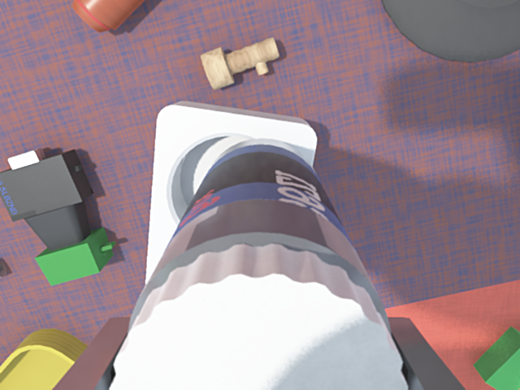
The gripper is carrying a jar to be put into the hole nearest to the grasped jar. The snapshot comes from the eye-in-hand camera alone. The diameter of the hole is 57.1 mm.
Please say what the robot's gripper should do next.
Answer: Move the jar 14.9 mm to the left and 2.2 mm further from the camera. Then guide it straight in.

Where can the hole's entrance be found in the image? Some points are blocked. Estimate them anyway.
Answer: (229, 195)

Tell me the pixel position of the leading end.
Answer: (261, 195)

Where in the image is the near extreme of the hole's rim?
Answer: (237, 137)

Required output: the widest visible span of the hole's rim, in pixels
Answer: 119 px

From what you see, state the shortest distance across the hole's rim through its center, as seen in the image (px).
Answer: 113 px

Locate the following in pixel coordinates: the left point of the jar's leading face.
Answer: (207, 188)

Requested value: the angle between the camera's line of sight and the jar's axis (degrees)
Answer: 17°

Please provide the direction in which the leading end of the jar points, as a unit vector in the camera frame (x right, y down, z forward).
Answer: [0.00, -0.29, 0.96]

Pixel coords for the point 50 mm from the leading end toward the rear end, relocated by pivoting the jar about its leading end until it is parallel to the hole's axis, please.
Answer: (260, 236)

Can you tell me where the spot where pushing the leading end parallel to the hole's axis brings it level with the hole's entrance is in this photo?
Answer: (261, 195)
